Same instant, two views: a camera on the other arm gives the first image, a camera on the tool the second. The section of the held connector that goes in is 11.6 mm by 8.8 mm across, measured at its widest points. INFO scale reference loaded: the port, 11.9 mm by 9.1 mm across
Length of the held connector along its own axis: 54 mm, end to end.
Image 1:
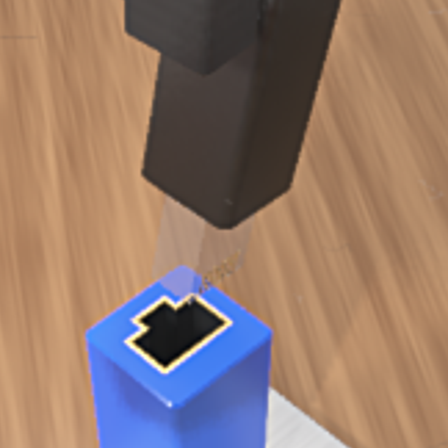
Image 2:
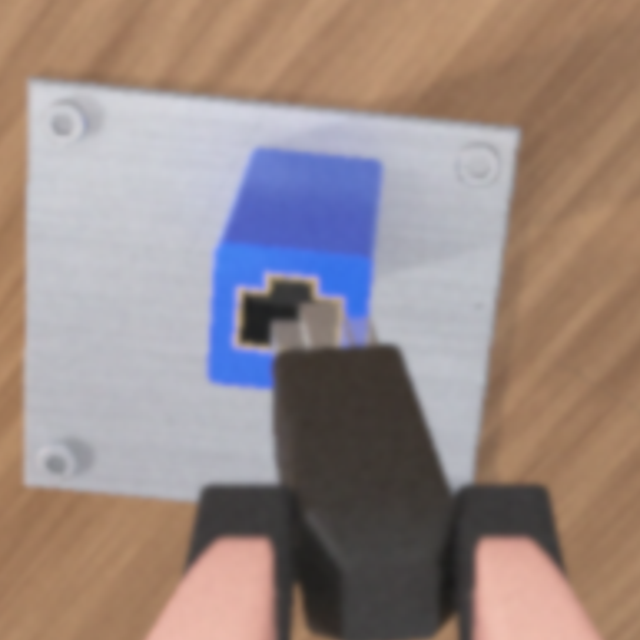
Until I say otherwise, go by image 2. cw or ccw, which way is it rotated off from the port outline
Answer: ccw
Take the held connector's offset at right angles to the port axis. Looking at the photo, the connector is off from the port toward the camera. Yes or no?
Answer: Yes
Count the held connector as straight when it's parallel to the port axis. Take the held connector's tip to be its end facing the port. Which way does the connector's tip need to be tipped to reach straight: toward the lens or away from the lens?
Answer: Away from the lens, by 2°.
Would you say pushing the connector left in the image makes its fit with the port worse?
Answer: No
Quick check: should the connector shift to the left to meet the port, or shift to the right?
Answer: It should shift to the left.
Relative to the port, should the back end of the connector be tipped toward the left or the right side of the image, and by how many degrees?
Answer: Toward the left side, 11 degrees
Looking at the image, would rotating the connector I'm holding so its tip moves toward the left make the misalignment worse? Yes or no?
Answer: Yes
